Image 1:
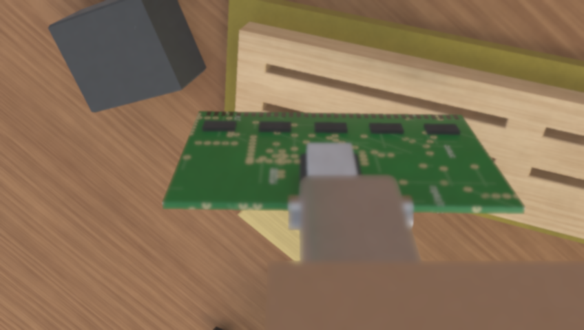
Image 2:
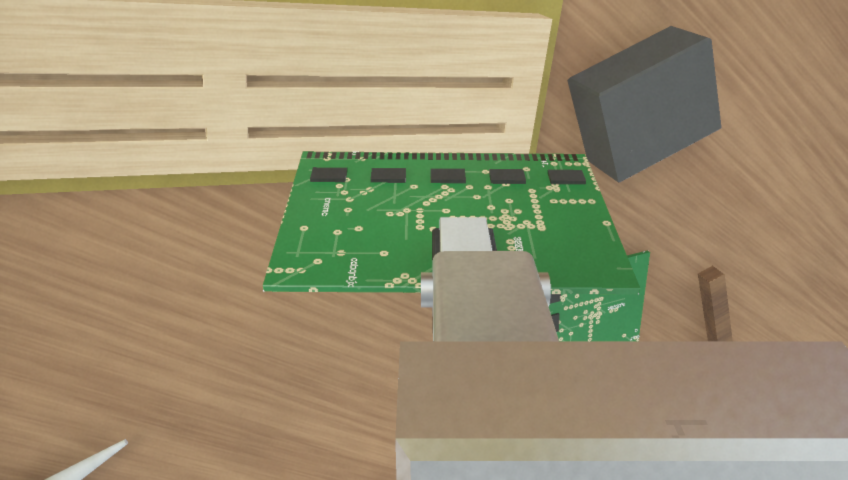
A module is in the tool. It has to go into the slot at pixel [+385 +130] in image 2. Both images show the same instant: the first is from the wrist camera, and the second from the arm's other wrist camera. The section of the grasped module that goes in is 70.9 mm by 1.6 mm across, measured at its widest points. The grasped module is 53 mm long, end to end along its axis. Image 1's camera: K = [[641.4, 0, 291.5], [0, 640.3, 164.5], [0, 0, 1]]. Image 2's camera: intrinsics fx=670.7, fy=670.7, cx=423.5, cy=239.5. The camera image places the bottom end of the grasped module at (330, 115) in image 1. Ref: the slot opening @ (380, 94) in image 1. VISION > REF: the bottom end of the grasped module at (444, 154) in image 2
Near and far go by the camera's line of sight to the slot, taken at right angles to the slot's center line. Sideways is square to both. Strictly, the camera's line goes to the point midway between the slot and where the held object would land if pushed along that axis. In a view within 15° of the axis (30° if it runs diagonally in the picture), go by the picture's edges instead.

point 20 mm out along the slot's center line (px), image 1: (365, 124)
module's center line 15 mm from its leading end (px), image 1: (333, 136)
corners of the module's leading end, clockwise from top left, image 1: (204, 110), (456, 114), (455, 119), (204, 116)
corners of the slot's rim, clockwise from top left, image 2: (249, 127), (505, 123), (503, 133), (249, 138)
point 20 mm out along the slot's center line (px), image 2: (407, 157)
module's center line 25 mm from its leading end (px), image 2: (447, 209)
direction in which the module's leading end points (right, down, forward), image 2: [0.00, -0.58, 0.81]
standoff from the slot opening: 19.5 mm
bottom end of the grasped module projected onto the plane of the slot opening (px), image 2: (419, 129)
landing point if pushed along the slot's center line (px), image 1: (348, 87)
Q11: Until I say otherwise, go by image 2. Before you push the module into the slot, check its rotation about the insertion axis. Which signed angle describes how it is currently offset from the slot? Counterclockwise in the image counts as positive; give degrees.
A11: +5.9°
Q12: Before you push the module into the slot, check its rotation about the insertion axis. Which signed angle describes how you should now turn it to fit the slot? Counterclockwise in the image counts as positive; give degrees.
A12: -5.9°
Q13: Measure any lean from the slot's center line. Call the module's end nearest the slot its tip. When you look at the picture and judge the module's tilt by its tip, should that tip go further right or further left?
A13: The tip should go further left.
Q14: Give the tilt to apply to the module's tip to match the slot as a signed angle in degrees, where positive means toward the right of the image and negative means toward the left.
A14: -18.4°
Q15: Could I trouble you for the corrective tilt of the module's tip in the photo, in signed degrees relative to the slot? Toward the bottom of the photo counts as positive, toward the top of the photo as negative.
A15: +6.4°
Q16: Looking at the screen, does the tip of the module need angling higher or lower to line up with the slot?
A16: Lower
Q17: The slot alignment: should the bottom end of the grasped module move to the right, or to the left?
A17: left
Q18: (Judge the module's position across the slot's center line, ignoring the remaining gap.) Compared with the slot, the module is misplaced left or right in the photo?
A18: Right
